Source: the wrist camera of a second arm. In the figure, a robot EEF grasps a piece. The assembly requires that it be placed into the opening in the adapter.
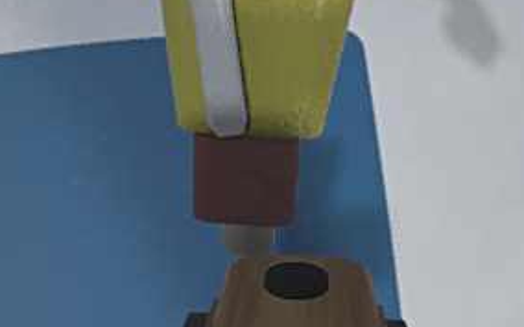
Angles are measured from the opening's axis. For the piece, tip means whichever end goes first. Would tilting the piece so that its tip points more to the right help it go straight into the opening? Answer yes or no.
yes

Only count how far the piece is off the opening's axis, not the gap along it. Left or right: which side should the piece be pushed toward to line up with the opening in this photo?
right

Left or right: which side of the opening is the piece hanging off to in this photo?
left

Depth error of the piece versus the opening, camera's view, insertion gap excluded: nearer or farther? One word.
farther
